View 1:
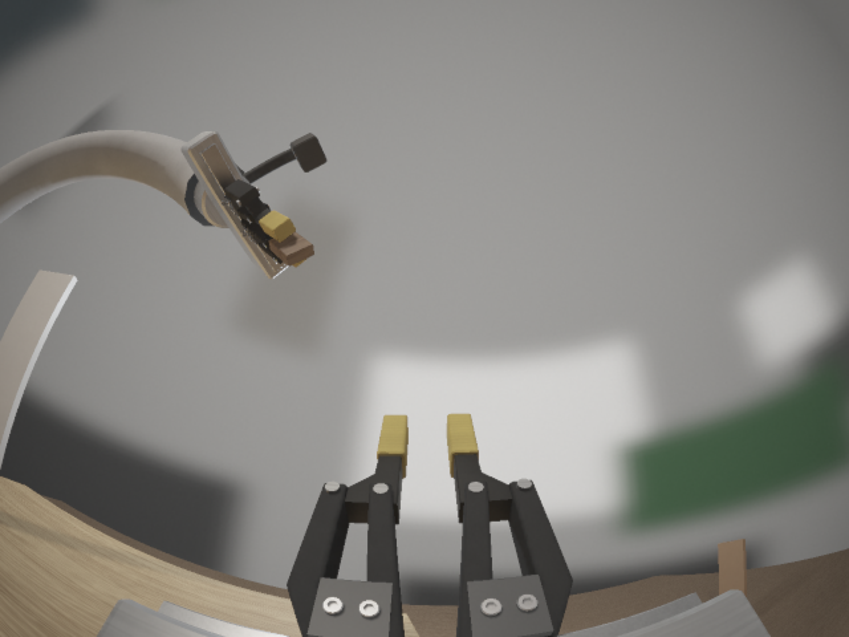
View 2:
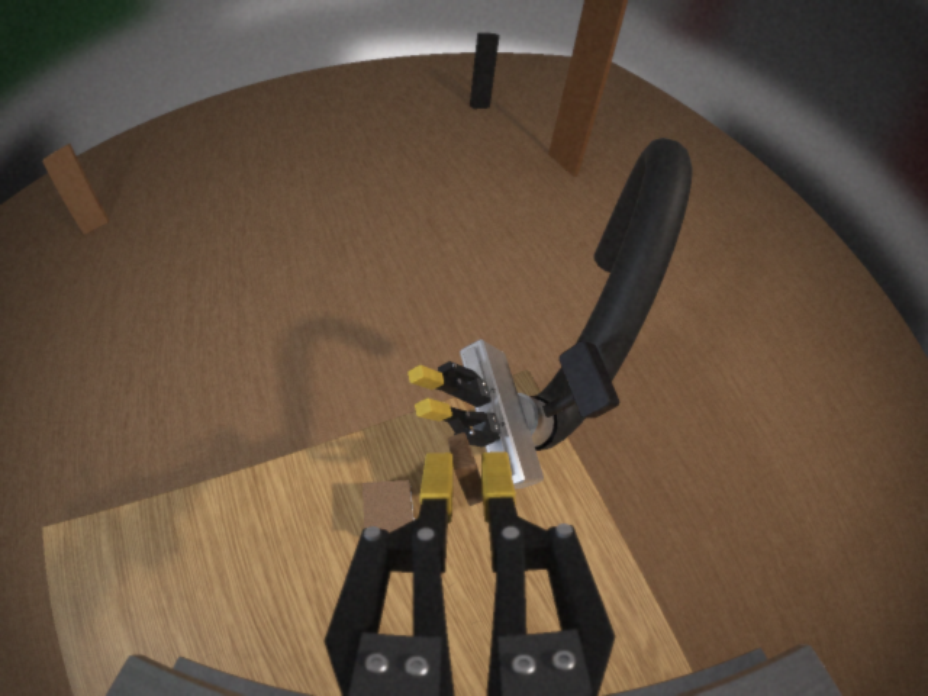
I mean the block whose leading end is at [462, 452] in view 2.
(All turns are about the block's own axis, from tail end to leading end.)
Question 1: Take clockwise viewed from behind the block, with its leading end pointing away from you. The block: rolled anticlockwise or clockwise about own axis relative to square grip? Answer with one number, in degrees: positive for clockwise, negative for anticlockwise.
-17

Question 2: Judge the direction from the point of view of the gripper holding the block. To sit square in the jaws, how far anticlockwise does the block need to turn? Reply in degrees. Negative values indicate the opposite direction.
-17

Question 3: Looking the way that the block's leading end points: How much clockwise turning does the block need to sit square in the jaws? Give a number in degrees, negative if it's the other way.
17

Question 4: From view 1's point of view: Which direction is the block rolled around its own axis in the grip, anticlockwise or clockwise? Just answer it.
clockwise
